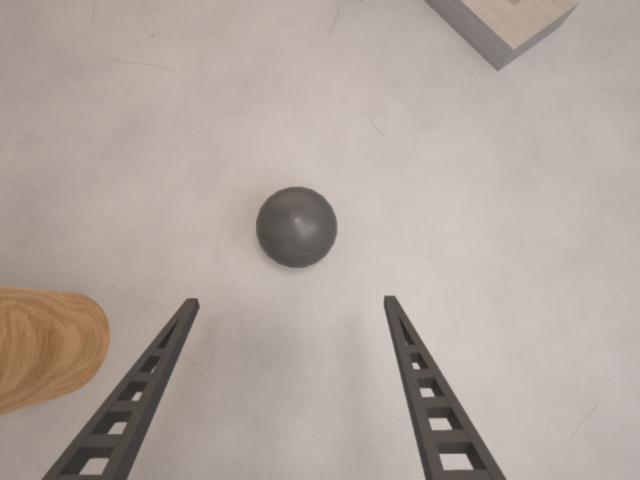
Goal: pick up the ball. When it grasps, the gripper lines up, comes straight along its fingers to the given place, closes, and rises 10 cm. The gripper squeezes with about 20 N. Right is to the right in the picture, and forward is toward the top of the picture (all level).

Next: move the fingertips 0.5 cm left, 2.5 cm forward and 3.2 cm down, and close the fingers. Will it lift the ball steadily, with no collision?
No.

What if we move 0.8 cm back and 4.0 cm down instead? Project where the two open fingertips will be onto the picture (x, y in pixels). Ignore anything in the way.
[229, 324] and [368, 322]

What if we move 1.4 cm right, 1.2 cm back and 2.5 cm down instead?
[252, 336] and [407, 334]

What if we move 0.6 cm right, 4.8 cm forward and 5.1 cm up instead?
[160, 73] and [446, 69]

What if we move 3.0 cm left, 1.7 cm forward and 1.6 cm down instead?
[141, 262] and [299, 260]

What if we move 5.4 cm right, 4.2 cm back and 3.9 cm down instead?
[350, 406] and [497, 404]

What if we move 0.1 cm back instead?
[198, 306] and [383, 304]
